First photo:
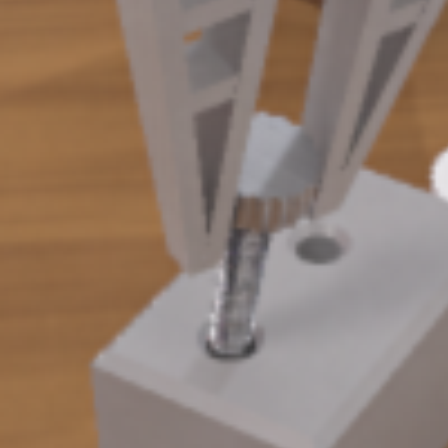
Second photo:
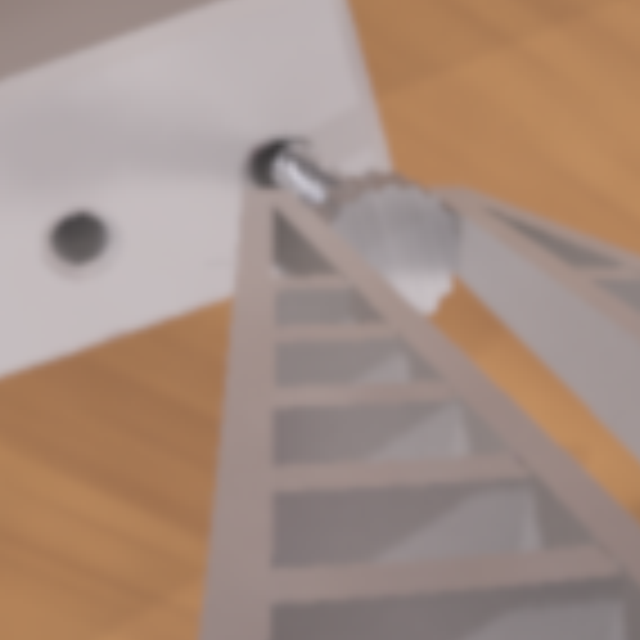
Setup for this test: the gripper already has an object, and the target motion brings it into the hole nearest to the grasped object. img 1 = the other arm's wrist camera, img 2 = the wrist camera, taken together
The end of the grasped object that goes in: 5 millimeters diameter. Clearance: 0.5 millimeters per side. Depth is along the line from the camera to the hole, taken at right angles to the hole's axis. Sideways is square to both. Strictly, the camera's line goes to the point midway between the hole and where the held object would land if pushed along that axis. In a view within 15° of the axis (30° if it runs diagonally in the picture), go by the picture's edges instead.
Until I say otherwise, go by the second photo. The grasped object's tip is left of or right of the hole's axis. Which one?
Right
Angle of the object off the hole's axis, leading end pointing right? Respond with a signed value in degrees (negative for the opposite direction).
-6
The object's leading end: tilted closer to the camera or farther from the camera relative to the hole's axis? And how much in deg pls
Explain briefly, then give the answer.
Leading end at (296, 167)
20 mm back along its center line: (356, 226)
If it were straight, that would be at (354, 272)
The difference has a component of 36.3 px closer to the camera
At about 9.83 px/mm, that's 36.3 / 9.83 = 3.7 mm
Its tail end leans asin(3.7 / 20) = 11° that way, so its leading end points farther from the camera
So: 11° farther
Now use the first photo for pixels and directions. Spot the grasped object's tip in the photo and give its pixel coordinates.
(228, 338)
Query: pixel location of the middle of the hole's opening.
(230, 337)
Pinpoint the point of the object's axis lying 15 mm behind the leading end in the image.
(245, 250)
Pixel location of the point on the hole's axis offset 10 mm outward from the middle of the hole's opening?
(229, 270)
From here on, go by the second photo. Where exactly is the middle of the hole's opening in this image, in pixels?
(281, 172)
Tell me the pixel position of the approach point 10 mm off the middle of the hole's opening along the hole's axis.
(307, 221)
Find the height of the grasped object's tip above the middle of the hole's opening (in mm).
1.3
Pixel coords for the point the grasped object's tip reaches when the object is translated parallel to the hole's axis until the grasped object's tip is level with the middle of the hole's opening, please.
(293, 161)
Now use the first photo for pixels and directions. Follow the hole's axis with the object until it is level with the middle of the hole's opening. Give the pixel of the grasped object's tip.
(228, 346)
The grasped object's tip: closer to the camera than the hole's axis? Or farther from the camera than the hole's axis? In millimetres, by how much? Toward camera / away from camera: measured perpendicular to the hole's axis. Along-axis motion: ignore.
1.6 mm closer
